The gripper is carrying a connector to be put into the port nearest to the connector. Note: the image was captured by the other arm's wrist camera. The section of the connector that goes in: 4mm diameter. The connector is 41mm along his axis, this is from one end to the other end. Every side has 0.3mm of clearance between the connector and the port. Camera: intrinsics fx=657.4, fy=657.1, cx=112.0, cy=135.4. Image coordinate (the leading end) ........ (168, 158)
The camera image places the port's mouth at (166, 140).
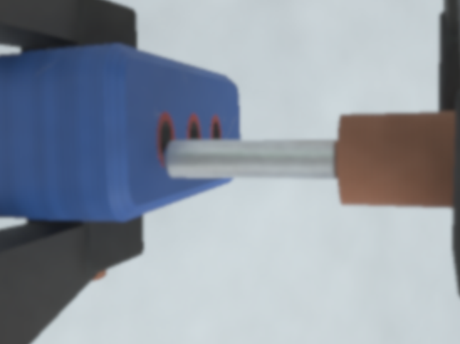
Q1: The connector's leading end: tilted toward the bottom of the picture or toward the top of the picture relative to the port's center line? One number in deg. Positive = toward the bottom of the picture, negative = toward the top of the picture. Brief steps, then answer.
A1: Leading end at (168, 158)
20 mm back along its center line: (363, 159)
If it were straight, that would be at (364, 155)
The difference has a component of 3.4 px toward the bottom of the picture
At about 10.33 px/mm, that's 3.4 / 10.33 = 0.3 mm
Its tail end leans asin(0.3 / 20) = 1° that way, so its leading end points toward the top of the picture
Answer: -1

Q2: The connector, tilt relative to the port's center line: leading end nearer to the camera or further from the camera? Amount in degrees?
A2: 2° further

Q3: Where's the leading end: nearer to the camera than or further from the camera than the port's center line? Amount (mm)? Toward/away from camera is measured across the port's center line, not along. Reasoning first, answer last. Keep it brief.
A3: Leading end at (168, 158), port at (166, 140)
Gap along the axis ≈ 1.3 mm
Pushed straight in, it lands at (156, 159)
Its miss has a component of 9.8 px nearer to the camera
Scale that way ≈ 2.86 px/mm
Offset = 9.8 / 2.86 = 3.4 mm
Answer: 3.4 mm nearer

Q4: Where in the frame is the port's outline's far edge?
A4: (172, 140)

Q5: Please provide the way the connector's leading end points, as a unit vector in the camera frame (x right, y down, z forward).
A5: [-0.91, 0.01, 0.42]

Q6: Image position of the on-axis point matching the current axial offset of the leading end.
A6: (177, 140)
